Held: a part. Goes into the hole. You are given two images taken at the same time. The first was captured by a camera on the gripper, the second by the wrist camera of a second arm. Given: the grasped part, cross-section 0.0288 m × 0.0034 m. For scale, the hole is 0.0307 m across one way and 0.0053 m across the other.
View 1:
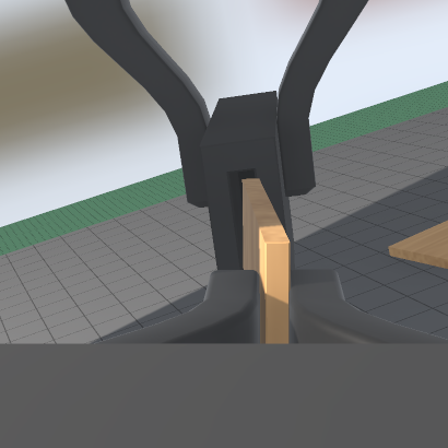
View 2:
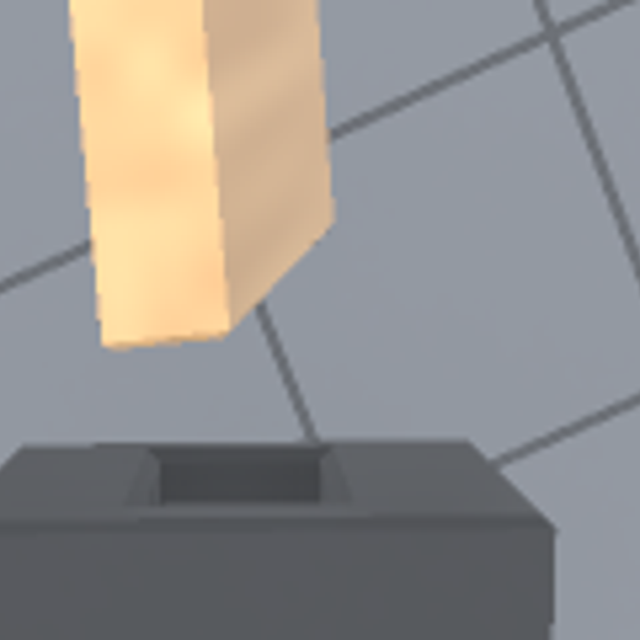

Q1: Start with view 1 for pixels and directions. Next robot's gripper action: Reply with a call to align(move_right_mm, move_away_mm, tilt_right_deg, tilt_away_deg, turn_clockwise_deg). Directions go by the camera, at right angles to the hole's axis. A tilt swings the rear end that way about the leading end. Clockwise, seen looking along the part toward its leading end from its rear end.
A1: align(-0.3, 0.4, -4, 6, -7)

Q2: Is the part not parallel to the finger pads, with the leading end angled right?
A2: no
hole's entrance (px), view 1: (250, 241)
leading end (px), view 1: (251, 247)
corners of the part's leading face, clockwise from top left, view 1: (242, 178), (259, 178), (260, 313), (243, 313)
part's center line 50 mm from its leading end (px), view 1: (269, 312)
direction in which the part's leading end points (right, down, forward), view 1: [0.02, -0.26, 0.96]
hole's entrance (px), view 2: (239, 472)
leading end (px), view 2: (229, 284)
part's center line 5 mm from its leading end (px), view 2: (214, 108)
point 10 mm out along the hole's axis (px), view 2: (243, 123)
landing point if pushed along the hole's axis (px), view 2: (227, 473)
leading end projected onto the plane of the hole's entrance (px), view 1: (252, 239)
